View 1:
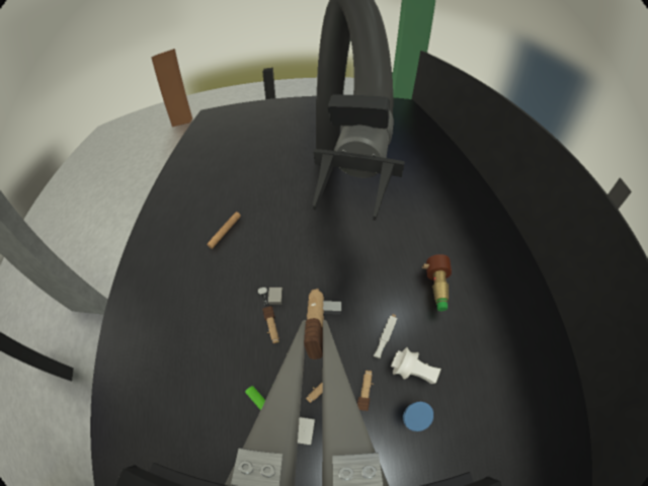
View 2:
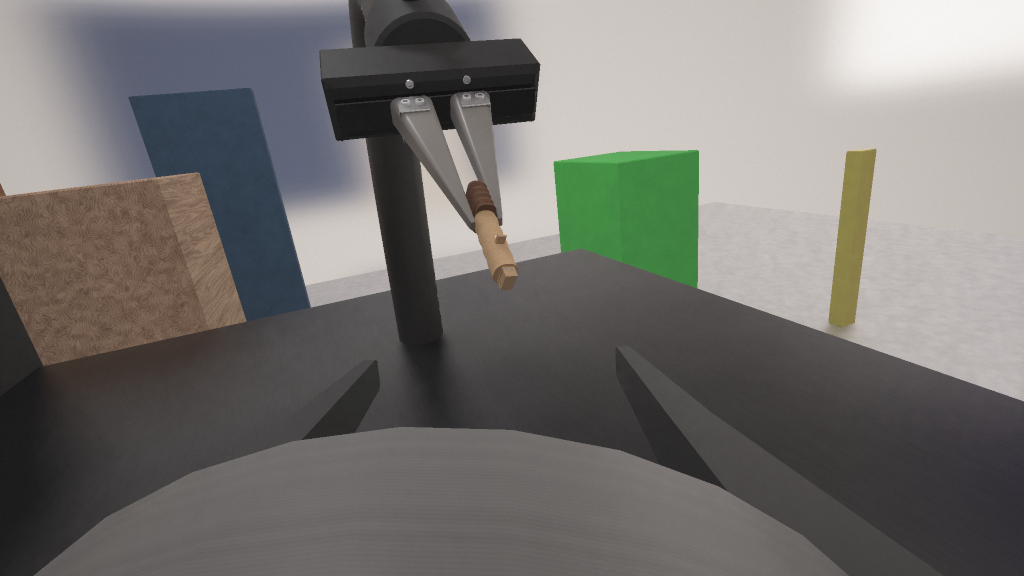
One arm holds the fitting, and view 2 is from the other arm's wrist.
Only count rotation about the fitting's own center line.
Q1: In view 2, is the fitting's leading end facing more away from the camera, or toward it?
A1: toward

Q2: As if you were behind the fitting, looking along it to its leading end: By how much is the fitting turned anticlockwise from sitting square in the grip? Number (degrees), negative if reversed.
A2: 12.5

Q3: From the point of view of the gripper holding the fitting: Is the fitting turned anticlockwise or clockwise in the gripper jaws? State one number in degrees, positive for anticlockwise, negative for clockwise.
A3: 12.5
